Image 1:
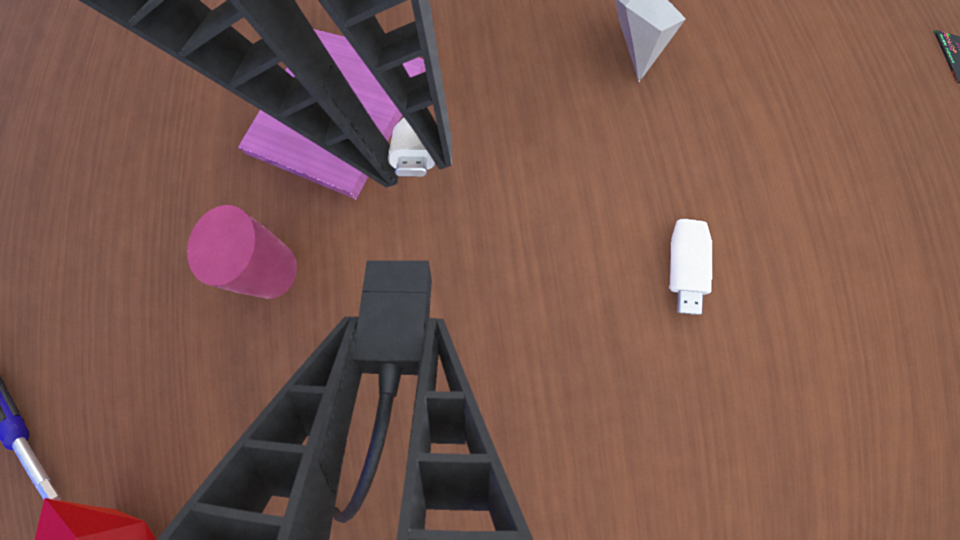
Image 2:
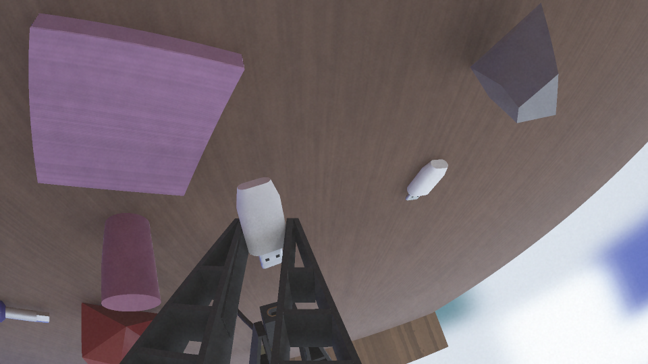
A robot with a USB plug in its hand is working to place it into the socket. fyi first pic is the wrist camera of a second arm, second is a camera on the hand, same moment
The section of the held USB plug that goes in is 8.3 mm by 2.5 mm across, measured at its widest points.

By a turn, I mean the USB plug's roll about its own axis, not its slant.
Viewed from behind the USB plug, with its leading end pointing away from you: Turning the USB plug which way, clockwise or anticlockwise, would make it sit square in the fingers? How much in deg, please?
Clockwise, 26°
